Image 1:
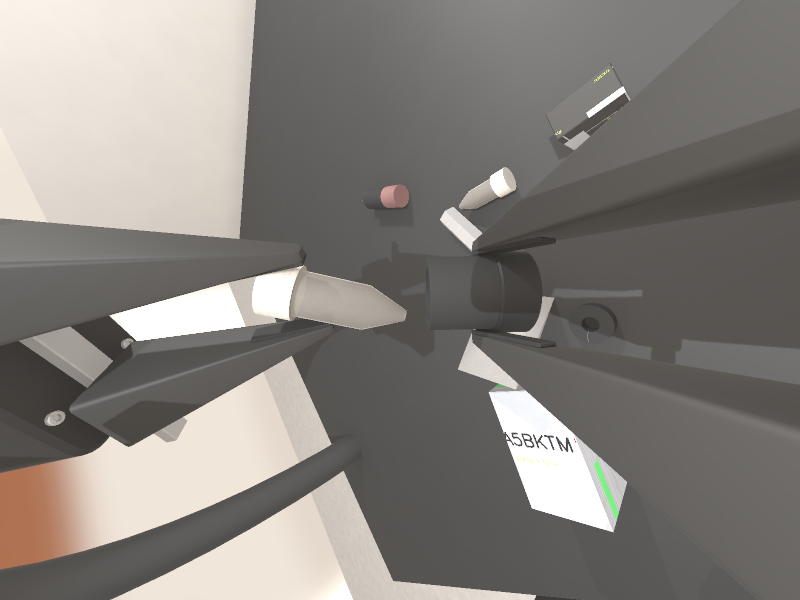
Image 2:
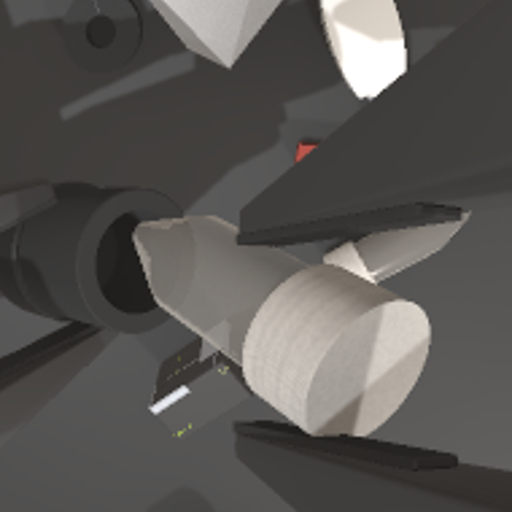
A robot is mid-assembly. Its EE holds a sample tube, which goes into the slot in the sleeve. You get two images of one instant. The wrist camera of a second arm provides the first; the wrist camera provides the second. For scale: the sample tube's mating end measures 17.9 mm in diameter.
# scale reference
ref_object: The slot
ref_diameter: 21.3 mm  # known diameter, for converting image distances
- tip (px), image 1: (405, 315)
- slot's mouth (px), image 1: (427, 293)
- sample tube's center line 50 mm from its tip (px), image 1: (277, 288)
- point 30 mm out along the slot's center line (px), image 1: (354, 295)
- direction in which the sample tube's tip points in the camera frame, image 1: [0.97, 0.22, 0.15]
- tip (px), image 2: (143, 233)
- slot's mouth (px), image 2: (139, 262)
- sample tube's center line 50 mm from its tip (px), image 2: (343, 359)
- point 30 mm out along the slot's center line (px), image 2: (243, 277)
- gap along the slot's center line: 9 mm
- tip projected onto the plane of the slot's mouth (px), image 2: (115, 231)
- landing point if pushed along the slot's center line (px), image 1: (428, 315)
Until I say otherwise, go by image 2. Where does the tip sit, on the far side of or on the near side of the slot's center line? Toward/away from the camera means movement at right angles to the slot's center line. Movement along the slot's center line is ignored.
near side
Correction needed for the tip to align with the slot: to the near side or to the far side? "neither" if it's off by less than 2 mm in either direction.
far side
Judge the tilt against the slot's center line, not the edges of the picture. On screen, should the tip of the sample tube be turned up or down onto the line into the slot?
down
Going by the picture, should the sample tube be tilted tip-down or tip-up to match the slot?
tip-down
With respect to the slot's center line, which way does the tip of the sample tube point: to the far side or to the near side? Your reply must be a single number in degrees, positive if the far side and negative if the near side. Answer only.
-0.9
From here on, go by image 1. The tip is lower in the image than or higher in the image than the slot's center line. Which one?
lower
